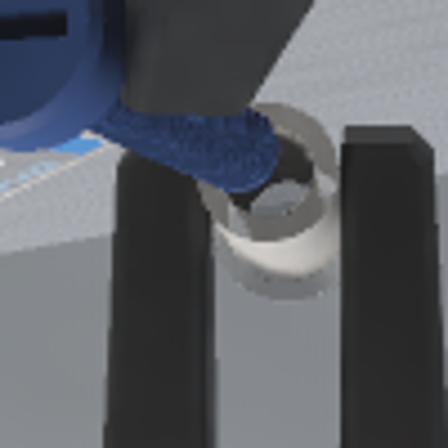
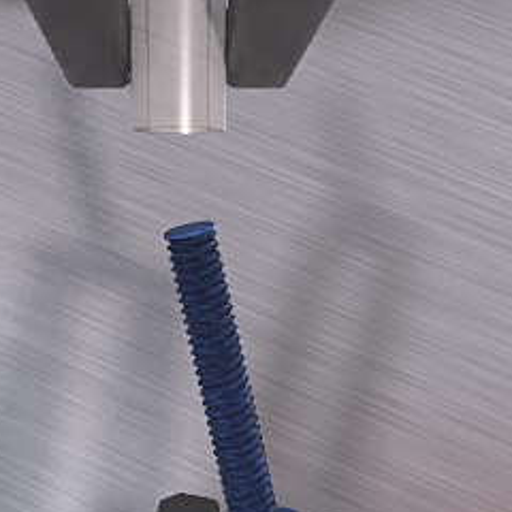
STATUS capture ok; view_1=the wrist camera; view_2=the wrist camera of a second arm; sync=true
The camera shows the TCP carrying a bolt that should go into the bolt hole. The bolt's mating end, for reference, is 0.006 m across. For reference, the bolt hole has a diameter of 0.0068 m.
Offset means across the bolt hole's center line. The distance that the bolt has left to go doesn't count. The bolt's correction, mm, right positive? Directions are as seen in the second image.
-1.2 mm
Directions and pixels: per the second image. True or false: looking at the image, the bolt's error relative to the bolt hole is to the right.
True
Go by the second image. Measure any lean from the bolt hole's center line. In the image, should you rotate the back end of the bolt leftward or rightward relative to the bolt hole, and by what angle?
Leftward, 13°
